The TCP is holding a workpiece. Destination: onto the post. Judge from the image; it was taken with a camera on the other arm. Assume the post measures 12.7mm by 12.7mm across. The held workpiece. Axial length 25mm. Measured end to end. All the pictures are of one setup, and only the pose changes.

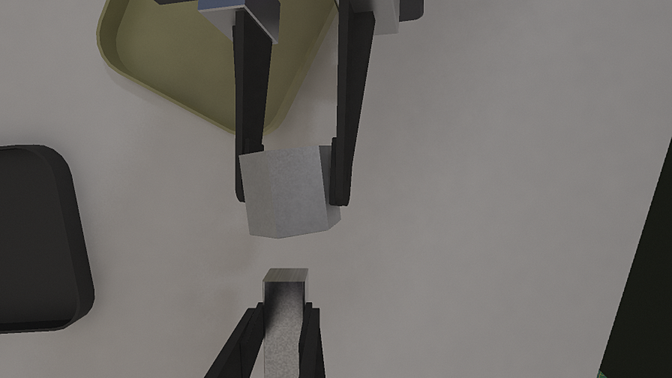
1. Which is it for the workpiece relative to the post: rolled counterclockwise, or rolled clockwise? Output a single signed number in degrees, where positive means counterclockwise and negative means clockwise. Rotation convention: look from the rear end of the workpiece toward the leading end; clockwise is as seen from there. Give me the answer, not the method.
-15
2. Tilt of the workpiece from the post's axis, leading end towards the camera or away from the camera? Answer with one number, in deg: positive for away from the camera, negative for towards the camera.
-1
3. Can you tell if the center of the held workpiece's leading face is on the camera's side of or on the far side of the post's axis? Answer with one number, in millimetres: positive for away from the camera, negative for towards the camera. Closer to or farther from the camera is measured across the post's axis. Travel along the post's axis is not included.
5.2
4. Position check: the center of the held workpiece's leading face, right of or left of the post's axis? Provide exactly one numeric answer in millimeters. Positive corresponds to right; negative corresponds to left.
3.5
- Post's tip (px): (286, 274)
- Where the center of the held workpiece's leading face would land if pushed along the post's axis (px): (297, 268)

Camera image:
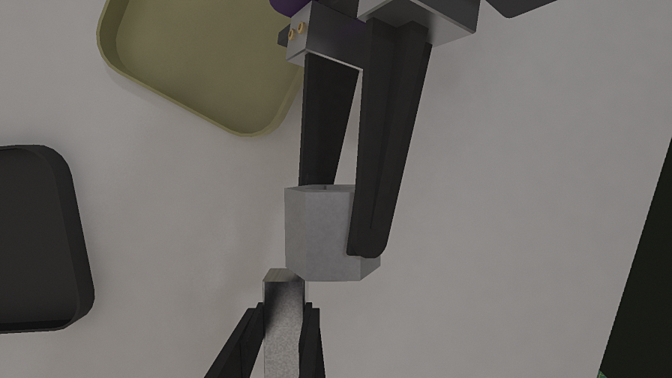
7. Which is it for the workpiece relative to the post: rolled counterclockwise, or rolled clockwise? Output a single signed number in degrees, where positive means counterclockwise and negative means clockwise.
-29
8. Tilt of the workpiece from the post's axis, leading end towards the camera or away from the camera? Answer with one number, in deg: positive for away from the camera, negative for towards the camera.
0
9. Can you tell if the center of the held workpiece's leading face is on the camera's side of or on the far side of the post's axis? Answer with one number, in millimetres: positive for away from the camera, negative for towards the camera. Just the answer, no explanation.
0.2
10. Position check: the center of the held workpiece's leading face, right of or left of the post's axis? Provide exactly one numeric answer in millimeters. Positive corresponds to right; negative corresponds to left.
14.5
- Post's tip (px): (286, 274)
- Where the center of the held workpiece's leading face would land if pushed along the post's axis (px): (333, 272)

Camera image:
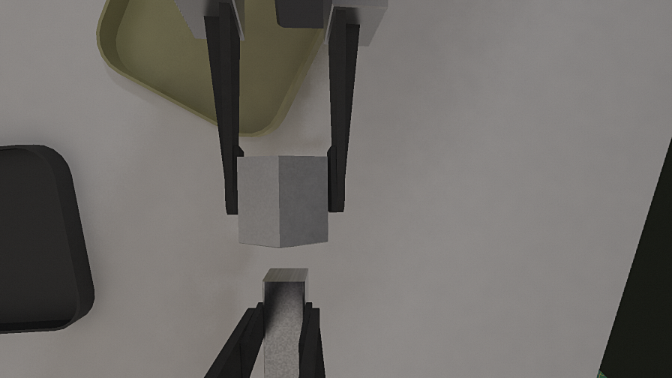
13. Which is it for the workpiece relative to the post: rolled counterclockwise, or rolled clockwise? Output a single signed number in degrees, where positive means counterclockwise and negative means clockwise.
2
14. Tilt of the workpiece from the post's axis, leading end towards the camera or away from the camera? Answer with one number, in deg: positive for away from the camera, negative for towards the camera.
-2
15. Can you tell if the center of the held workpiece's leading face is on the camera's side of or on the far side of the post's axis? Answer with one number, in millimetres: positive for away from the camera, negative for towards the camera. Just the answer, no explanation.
1.5
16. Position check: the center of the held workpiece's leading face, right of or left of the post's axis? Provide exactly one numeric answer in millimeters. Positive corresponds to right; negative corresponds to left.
0.2
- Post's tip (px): (286, 274)
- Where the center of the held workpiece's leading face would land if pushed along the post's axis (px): (287, 272)

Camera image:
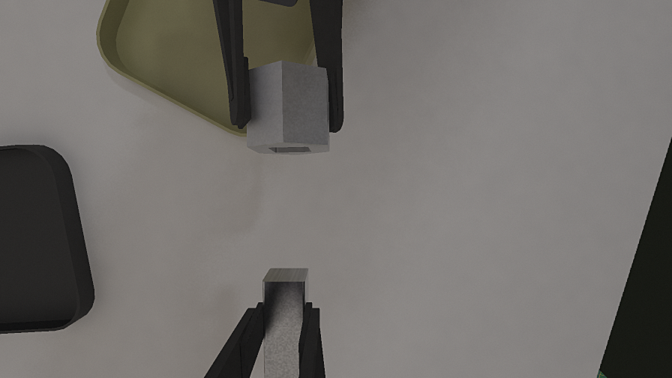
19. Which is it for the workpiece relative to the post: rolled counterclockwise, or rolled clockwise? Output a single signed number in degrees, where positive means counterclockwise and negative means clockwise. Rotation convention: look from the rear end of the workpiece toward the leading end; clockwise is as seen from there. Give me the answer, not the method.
-1
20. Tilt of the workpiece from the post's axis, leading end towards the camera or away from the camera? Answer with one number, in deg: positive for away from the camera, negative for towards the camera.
-7
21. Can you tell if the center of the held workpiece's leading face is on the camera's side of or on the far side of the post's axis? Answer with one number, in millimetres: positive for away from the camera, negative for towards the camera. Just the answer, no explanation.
14.0
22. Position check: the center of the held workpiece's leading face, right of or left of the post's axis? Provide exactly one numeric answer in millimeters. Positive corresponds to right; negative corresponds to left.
1.9
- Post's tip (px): (286, 274)
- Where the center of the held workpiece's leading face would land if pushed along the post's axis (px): (292, 260)

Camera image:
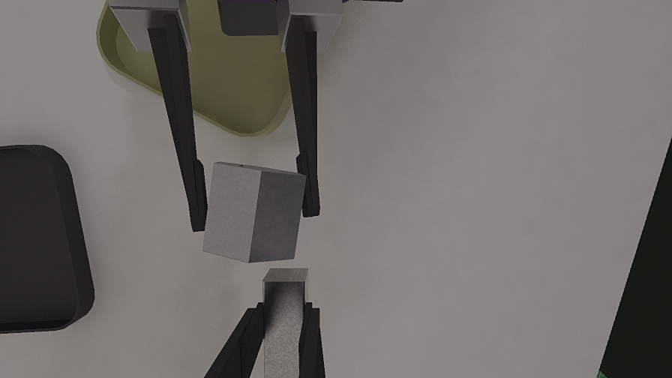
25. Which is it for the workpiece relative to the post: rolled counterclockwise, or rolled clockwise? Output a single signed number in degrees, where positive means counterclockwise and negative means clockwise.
13
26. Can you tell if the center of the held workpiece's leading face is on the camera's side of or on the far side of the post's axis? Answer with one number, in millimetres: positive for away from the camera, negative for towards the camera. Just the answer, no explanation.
2.3
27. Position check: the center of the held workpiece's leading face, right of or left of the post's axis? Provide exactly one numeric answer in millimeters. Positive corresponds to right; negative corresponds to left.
-10.9
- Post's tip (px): (286, 274)
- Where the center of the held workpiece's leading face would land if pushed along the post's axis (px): (250, 274)

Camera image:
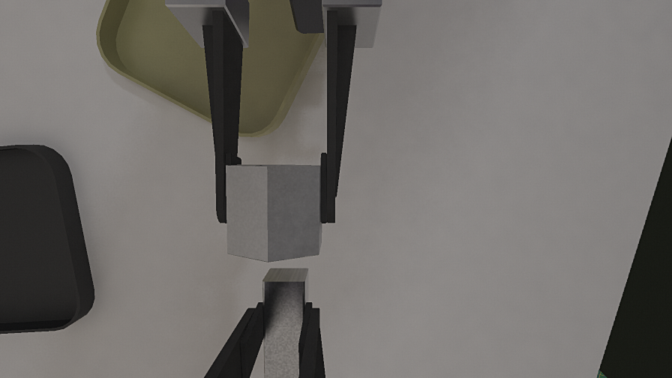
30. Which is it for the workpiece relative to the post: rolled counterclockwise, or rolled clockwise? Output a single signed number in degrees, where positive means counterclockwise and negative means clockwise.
0
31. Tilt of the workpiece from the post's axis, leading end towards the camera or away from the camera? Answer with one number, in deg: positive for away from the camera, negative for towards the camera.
0
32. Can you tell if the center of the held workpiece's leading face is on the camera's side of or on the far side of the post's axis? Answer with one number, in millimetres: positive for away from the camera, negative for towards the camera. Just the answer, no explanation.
-1.5
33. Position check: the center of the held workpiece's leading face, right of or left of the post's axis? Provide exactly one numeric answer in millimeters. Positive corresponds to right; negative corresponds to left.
-2.5
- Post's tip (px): (286, 274)
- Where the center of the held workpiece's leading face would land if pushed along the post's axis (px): (278, 276)

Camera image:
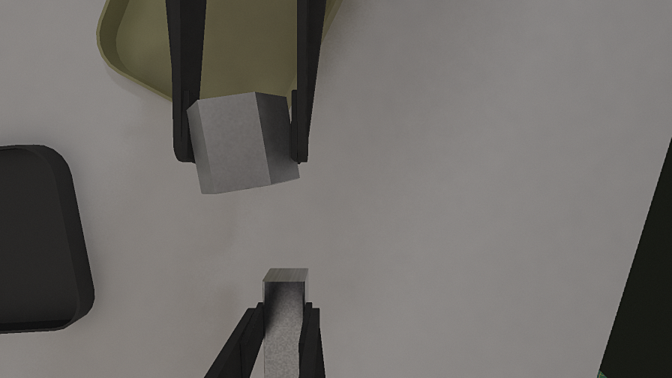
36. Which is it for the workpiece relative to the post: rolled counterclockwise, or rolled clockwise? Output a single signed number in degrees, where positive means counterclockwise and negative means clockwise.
-25
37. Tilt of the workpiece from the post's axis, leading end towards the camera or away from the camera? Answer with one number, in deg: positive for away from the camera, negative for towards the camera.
-2
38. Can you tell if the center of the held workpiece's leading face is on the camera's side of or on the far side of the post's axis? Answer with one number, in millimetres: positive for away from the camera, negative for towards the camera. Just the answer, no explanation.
2.4
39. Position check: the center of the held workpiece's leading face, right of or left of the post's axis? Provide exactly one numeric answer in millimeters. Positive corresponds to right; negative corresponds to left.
-10.2
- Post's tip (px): (286, 274)
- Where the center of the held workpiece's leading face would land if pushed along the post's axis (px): (253, 274)

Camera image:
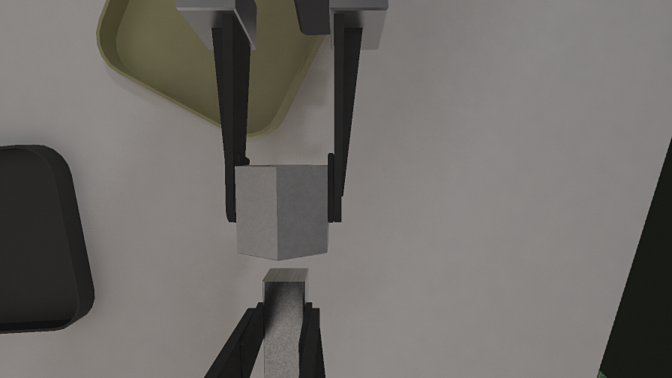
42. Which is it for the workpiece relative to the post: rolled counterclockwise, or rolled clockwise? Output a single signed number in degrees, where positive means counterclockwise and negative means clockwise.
0
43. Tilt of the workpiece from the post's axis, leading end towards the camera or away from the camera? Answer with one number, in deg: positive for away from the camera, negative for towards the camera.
0
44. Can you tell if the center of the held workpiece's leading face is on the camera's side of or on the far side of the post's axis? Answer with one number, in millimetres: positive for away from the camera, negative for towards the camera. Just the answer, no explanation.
0.0
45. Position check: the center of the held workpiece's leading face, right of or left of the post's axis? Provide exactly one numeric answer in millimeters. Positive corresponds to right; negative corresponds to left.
0.0
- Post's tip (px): (286, 274)
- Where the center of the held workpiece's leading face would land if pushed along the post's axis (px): (286, 274)
